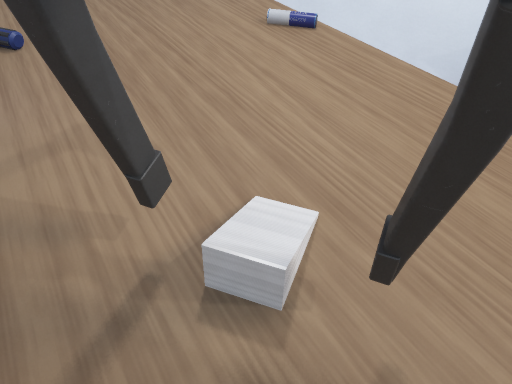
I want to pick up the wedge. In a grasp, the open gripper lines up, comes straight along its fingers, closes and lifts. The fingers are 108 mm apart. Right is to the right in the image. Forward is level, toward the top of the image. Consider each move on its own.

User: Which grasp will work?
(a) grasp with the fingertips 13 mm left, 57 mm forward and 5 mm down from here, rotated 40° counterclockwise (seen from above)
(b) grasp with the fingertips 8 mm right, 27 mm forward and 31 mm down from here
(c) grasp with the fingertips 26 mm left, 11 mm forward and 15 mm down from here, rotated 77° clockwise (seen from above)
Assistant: (b)

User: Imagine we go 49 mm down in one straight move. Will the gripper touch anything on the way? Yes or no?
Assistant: Yes

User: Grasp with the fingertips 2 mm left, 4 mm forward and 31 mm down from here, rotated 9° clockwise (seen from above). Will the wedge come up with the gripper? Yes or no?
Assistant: Yes

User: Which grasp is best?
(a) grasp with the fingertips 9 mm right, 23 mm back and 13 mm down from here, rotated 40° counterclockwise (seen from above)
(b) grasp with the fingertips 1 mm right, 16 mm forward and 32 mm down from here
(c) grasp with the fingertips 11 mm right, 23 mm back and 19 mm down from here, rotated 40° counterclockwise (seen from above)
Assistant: (b)

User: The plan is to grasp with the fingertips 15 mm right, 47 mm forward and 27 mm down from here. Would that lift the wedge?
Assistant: No.

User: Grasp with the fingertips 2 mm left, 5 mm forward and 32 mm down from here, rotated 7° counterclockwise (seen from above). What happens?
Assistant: It's held firmly, and lifts cleanly.

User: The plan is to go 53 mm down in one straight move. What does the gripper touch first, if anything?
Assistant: The table

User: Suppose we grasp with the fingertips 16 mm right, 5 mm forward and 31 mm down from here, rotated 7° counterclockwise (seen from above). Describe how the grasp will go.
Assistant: It's held firmly, and lifts cleanly.

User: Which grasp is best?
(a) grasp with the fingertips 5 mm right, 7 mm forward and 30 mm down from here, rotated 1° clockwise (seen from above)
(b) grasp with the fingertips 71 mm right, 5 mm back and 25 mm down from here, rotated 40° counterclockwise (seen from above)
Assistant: (a)
